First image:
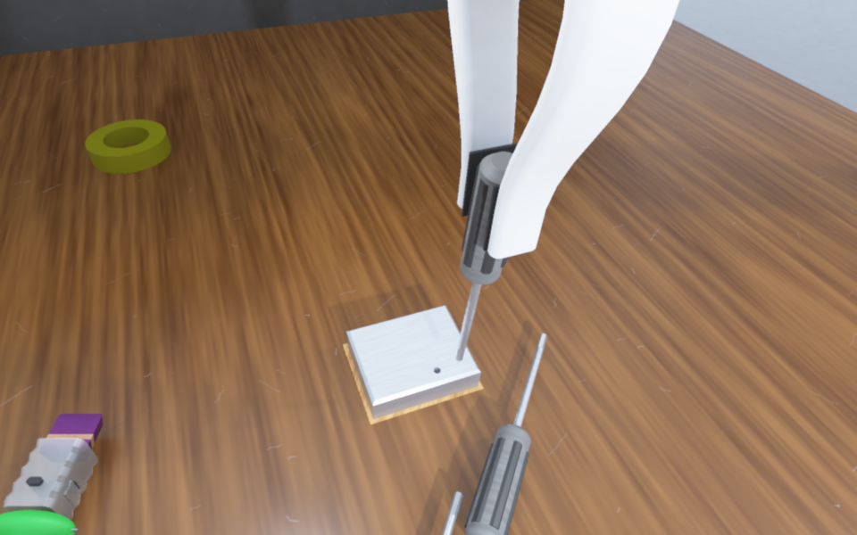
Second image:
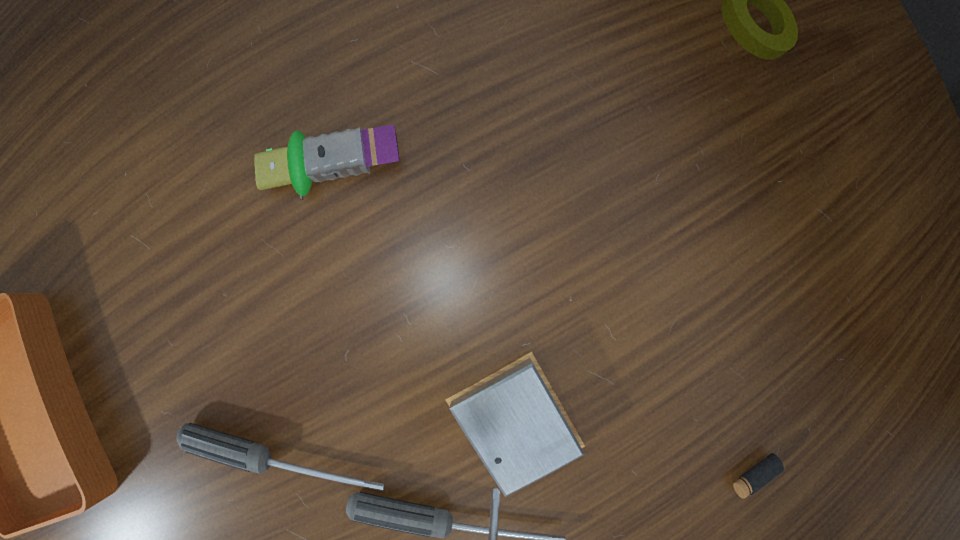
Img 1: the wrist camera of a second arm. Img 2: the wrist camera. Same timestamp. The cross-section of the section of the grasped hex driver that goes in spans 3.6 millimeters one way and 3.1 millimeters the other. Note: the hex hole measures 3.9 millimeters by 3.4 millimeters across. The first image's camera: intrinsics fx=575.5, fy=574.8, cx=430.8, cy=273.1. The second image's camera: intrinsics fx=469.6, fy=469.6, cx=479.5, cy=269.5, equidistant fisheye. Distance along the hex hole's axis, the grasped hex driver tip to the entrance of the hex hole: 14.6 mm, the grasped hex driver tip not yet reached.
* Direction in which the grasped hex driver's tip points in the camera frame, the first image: [-0.09, 0.63, 0.77]

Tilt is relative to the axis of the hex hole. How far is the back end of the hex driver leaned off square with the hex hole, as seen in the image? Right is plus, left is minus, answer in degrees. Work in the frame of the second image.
-4°

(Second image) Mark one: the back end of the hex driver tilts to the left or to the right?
left
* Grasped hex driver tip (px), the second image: (495, 491)
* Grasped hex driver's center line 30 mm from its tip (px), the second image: (493, 526)
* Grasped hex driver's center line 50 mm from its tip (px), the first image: (475, 291)
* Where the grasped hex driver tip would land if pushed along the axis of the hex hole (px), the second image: (494, 478)
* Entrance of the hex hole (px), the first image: (437, 370)
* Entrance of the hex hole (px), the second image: (498, 460)
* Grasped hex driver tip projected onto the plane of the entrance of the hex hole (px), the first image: (456, 376)
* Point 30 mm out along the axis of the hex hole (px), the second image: (501, 488)

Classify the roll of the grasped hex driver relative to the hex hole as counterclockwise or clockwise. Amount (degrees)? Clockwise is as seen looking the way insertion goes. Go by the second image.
Unclear from this view: probably between 11° clockwise and 20° counterclockwise. I'd look again from closer, or from another side.

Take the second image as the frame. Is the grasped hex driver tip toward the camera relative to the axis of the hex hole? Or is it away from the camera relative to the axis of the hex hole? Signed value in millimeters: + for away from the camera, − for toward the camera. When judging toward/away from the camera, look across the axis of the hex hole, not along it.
9

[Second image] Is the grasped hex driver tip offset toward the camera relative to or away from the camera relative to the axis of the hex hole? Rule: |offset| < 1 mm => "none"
Away

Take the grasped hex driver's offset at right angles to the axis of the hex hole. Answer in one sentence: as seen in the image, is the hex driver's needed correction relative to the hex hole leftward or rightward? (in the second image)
Its needed correction is rightward.

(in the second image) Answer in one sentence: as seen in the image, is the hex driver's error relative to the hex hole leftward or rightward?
Its error is leftward.

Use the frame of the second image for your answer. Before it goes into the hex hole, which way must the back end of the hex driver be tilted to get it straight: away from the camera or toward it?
The back end must be tilted 2° toward the camera.

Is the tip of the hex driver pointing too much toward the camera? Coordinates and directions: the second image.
Yes
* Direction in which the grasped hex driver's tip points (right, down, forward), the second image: [0.06, -0.04, 1.00]
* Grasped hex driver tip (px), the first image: (459, 358)
